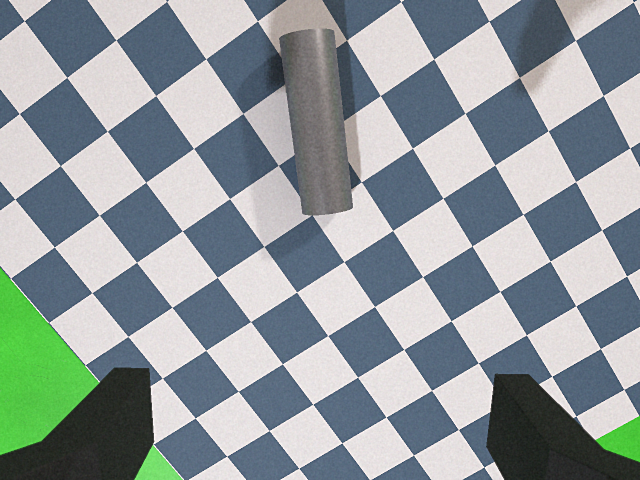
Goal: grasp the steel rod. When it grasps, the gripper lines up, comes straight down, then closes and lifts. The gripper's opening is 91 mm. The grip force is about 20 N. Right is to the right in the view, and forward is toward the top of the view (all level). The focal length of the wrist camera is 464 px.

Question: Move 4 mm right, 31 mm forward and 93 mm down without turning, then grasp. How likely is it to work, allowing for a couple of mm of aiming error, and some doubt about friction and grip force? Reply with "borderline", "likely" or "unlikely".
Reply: borderline

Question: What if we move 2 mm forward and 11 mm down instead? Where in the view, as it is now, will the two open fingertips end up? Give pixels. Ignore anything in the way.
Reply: (164, 379) and (477, 384)

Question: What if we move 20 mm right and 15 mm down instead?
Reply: (234, 376) and (535, 381)
